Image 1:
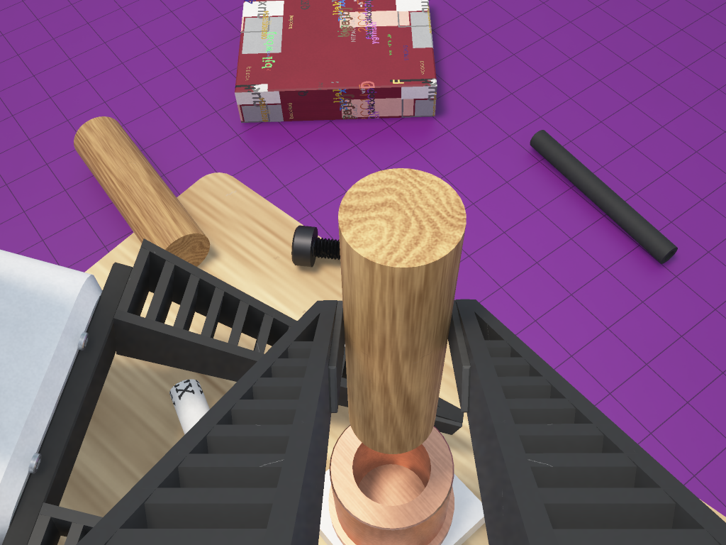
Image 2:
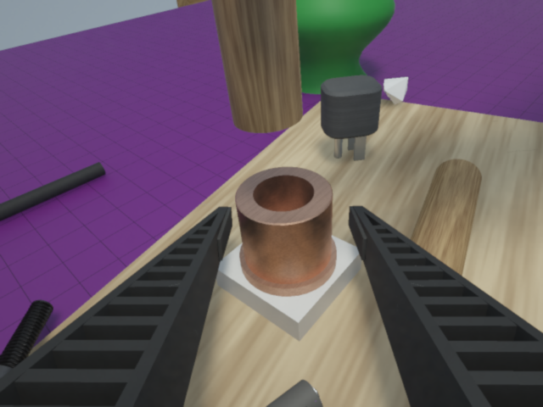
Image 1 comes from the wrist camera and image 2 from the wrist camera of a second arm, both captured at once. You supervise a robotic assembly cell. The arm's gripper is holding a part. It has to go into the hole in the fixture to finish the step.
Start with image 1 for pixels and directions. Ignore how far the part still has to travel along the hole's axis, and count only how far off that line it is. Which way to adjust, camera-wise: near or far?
Near.

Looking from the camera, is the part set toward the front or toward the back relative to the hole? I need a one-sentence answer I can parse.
It is set toward the back.

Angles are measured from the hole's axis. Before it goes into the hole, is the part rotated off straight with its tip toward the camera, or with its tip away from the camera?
It's rotated with its tip toward the camera.
